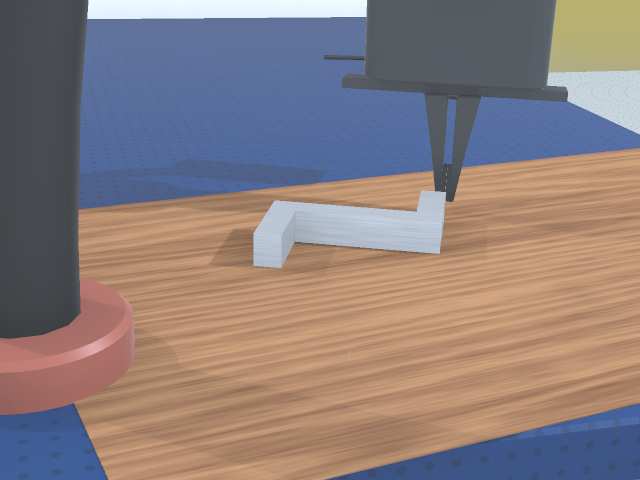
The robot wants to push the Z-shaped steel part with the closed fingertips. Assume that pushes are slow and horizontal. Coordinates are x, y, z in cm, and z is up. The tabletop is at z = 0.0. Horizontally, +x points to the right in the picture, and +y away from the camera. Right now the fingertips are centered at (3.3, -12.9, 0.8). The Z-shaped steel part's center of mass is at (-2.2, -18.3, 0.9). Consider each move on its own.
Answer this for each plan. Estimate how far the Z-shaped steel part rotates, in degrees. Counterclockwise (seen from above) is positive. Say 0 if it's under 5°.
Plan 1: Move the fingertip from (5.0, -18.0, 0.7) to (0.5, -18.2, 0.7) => 0
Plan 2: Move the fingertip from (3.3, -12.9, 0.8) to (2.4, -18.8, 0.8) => -27
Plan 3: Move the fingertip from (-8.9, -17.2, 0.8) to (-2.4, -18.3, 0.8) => 0
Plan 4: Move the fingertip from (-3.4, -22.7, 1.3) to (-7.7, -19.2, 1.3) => -21
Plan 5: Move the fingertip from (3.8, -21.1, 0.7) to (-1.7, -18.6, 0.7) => 10
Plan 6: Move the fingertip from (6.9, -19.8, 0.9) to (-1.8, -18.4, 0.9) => 0
